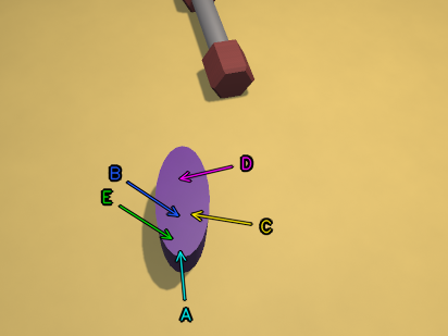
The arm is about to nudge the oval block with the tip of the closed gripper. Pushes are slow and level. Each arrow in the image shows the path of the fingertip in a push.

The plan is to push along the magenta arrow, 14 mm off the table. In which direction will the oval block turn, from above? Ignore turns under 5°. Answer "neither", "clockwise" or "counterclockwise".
counterclockwise

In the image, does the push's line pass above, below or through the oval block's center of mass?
Above it

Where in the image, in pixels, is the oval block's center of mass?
(182, 208)

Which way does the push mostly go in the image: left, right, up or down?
left
